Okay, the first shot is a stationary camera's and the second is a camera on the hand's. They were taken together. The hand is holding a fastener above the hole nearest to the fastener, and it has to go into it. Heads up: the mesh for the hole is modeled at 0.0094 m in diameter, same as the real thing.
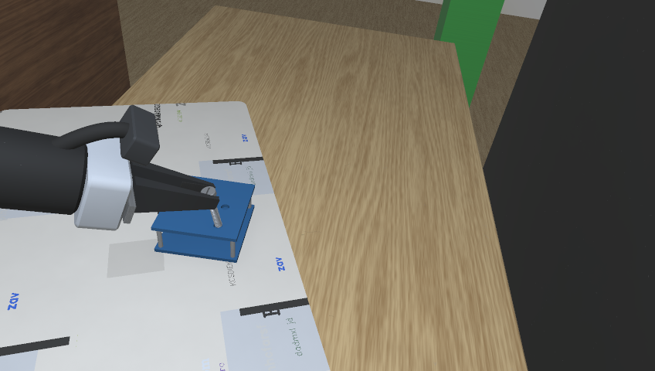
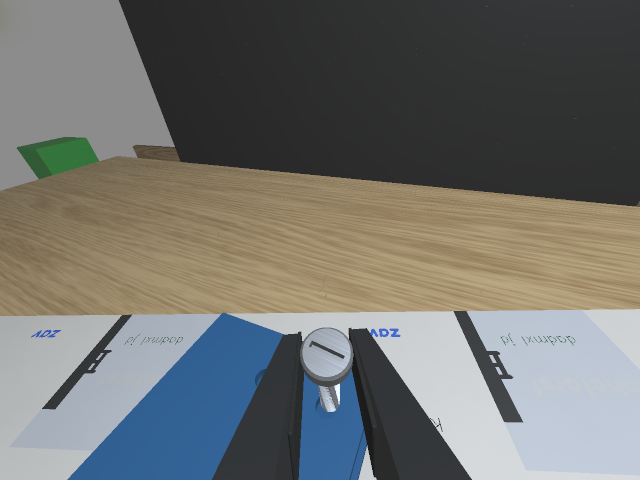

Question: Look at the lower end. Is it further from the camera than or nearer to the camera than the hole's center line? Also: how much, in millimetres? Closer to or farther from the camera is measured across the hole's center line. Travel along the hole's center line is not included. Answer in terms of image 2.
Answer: further, 0.4 mm
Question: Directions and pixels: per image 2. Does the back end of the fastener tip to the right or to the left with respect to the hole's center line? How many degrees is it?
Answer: right, 1 degree
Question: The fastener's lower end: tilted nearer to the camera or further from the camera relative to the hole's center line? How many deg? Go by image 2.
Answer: further, 11 degrees
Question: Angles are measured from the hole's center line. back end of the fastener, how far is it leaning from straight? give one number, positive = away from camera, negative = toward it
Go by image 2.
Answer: -11°
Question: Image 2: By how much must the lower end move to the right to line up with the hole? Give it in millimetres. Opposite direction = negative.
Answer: -1.9
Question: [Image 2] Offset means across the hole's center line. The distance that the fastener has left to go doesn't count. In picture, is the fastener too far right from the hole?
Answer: Yes
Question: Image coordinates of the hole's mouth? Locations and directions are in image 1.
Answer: [217, 225]
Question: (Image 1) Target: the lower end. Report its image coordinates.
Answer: [218, 225]
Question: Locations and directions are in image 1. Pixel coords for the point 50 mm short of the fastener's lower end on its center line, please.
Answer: [208, 192]
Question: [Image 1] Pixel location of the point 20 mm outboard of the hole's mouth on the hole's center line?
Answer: [217, 211]
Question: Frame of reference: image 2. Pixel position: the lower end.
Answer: [330, 401]
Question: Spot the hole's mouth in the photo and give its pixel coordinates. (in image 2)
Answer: [326, 406]
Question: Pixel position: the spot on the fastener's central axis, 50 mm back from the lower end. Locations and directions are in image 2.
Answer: [326, 353]
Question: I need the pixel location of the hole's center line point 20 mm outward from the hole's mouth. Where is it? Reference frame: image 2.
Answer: [322, 381]
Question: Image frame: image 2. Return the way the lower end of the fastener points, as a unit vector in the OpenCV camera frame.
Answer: [0.05, 0.71, 0.70]
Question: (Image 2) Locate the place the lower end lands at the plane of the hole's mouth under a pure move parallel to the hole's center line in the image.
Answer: [330, 404]
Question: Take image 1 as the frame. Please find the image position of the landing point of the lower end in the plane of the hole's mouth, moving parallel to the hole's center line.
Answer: [218, 226]
